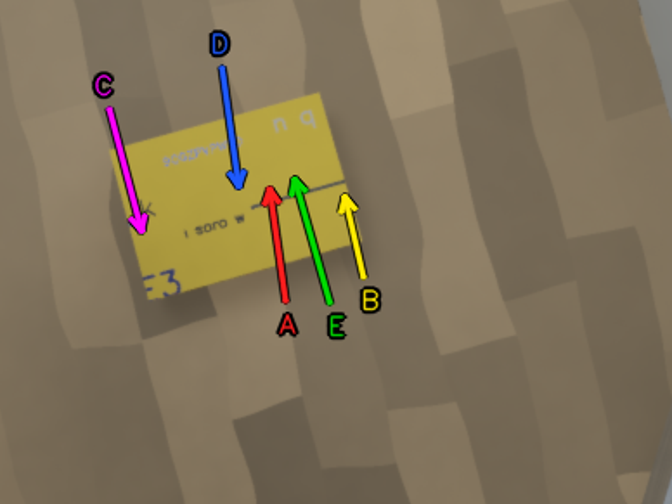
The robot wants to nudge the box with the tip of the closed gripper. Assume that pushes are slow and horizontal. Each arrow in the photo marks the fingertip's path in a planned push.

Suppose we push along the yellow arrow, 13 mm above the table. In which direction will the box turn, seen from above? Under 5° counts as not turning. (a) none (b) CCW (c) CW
b

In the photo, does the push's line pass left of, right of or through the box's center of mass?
Right of it

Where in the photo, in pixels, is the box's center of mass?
(237, 198)

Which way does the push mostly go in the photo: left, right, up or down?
up
